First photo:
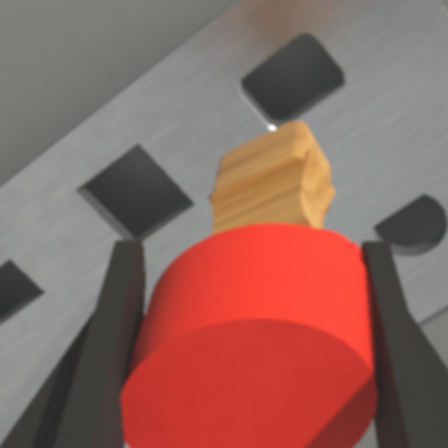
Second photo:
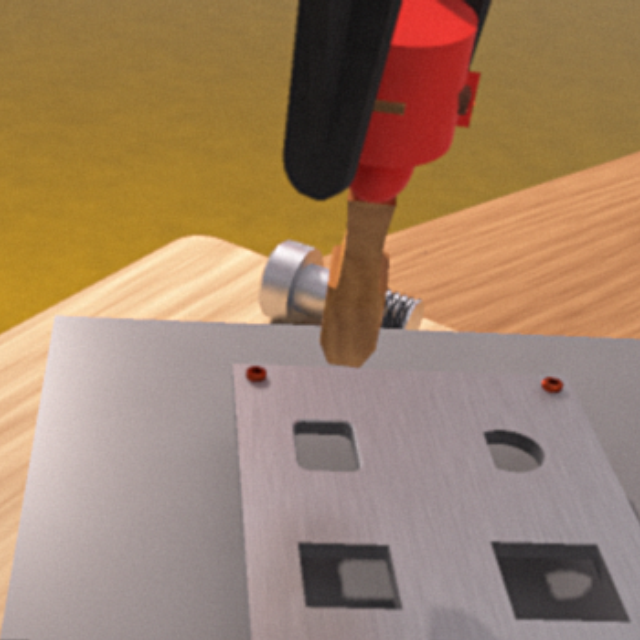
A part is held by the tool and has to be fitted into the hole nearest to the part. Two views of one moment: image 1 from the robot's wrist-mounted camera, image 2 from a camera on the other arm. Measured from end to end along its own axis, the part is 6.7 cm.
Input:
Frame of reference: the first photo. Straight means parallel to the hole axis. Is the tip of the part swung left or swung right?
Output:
It's swung right.

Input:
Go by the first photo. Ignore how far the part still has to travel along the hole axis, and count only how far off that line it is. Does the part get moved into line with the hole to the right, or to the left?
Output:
right

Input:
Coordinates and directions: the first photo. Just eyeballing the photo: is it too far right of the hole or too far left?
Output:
It's too far left.

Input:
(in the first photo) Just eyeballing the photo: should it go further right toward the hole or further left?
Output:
It should go further right.

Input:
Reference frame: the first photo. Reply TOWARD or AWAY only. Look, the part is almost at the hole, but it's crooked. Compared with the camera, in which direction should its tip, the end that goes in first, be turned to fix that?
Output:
AWAY

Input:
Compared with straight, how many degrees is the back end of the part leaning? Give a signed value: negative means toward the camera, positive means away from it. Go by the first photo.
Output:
+2°

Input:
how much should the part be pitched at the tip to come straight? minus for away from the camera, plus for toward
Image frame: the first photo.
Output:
-2°

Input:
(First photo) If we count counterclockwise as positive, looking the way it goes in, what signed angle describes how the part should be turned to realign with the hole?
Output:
10°

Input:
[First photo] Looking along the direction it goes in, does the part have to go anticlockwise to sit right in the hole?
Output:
Yes

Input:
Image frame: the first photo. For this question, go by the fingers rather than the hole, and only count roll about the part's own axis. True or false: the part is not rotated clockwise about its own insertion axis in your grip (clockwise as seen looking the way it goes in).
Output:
True

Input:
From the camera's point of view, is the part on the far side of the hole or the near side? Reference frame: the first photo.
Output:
The far side

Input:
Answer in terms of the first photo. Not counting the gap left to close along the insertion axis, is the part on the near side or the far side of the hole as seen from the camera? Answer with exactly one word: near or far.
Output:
far

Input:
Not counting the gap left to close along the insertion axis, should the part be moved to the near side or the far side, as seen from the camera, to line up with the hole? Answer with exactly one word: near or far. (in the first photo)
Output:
near
